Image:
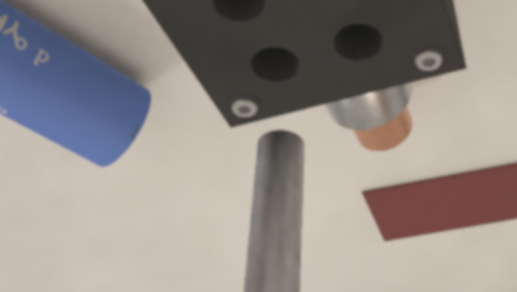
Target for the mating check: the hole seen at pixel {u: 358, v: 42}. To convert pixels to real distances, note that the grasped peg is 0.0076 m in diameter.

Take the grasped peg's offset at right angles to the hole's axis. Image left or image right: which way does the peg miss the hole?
Image left
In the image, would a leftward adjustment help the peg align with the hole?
No
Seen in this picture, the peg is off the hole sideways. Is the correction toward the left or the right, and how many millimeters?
Toward the right, 12.4 mm
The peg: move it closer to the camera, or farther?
Closer
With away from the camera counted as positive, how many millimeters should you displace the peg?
-7.8 mm
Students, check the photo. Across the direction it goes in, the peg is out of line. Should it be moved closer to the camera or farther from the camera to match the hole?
Closer
